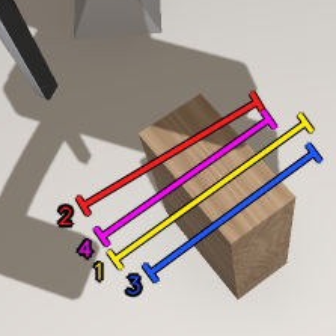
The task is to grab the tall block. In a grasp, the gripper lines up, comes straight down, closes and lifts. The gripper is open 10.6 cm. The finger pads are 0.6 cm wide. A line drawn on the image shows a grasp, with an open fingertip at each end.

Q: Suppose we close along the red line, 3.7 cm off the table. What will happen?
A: The fingers miss it, and close on air.
